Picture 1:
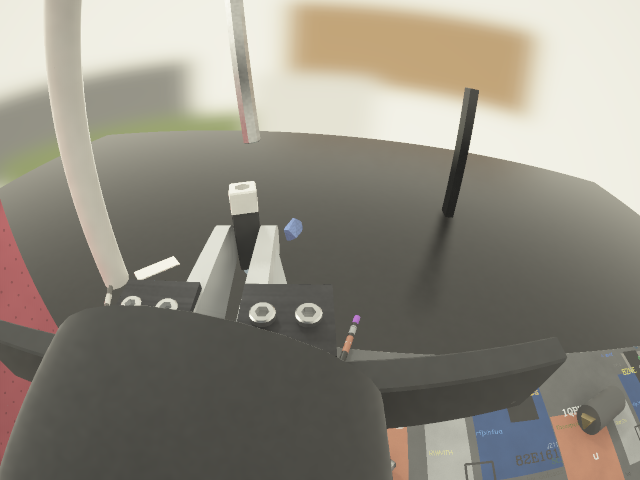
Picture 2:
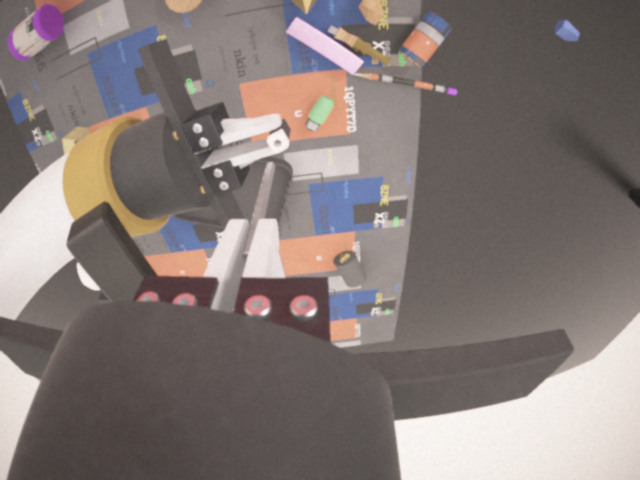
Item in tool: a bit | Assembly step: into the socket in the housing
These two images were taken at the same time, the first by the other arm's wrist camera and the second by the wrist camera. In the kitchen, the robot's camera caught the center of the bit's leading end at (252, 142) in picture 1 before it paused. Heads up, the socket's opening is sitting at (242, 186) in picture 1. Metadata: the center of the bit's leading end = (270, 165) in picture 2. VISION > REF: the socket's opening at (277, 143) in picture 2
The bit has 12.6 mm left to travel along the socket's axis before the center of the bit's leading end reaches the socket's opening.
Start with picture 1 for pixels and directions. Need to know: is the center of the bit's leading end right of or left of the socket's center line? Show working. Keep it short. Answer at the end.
Tip at (252, 142), socket at (242, 186)
Gap along the axis ≈ 12.6 mm
Pushed straight in, it lands at (256, 191)
Its miss has a component of 14.1 px right
Scale that way ≈ 3.93 px/mm
Offset = 14.1 / 3.93 = 3.6 mm
Answer: Right
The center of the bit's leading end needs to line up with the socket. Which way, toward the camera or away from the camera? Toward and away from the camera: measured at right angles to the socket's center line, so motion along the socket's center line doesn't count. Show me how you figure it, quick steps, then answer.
Picture 1: tip at (252, 142), socket at (242, 186)
Picture 2: tip at (270, 165), socket at (277, 143)
Let g be the gap along the axis, d the offset away from picture 1's camera, and s the offset to the right in picture 1
s ≈ 3.6 mm
In picture 1 it looks 10.2 mm out along the axis: 0.93 g + 0.36 d - 0.01 s = 10.2
In picture 2 it looks 9.9 mm out along the axis: 0.38 g - 0.62 d + 0.69 s = 9.9
Solving: g = 12.6 mm, d = -4.2 mm
Answer: Away
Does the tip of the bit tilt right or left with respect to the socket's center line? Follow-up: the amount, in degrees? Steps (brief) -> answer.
Tip at (252, 142)
30 mm back along its center line: (235, 16)
If it were straight, that would be at (245, 13)
The difference has a component of 10.0 px left
At about 4.62 px/mm, that's 10.0 / 4.62 = 2.2 mm
Its back end leans asin(2.2 / 30) = 4° that way, so its tip points right
Answer: Right, 4°
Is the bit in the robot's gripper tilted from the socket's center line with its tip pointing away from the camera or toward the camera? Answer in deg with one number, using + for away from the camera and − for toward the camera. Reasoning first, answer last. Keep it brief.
If it were straight, the bit would be seen about 77° from end-on
It's seen about 80° from end-on
Its back end leans 80 - 77 = 3° away from the camera, so its tip points toward the camera
Answer: -3
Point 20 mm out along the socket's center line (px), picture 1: (234, 110)
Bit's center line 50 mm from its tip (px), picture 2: (255, 228)
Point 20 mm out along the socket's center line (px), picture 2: (273, 162)
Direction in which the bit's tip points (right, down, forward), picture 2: [-0.05, -0.56, 0.82]
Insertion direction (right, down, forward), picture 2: [-0.04, -0.63, 0.77]
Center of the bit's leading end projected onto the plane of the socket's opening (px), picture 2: (273, 154)
